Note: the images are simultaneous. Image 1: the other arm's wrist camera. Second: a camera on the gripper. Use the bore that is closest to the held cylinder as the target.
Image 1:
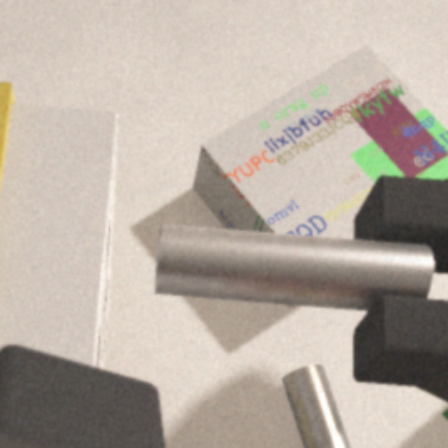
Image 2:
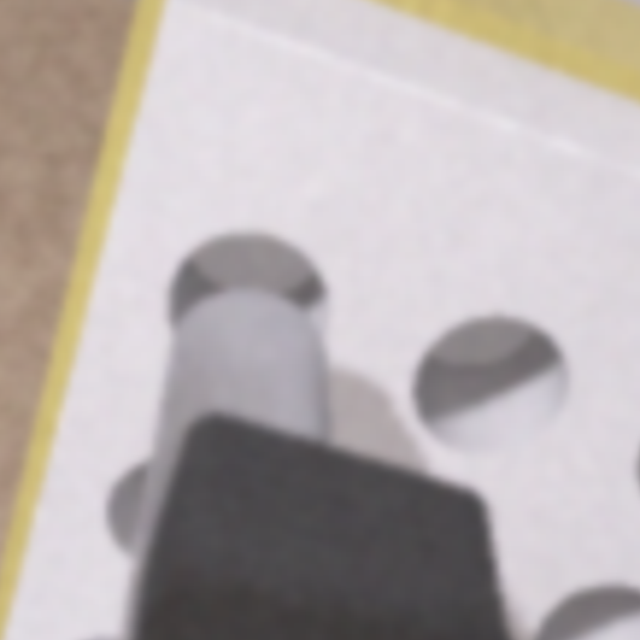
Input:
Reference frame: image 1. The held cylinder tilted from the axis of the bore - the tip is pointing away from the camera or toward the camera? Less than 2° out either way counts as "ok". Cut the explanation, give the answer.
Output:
ok
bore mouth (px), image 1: (107, 254)
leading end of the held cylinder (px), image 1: (157, 259)
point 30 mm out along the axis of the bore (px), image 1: (277, 268)
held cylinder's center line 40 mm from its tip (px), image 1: (385, 277)
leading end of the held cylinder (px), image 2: (248, 366)
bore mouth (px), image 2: (248, 310)
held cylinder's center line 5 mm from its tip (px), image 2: (245, 400)
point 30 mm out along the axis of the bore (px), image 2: (231, 526)
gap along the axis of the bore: 8.9 mm
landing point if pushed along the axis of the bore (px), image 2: (252, 312)
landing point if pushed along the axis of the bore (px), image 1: (107, 255)

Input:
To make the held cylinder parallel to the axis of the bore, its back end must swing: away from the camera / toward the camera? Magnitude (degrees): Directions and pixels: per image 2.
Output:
0°
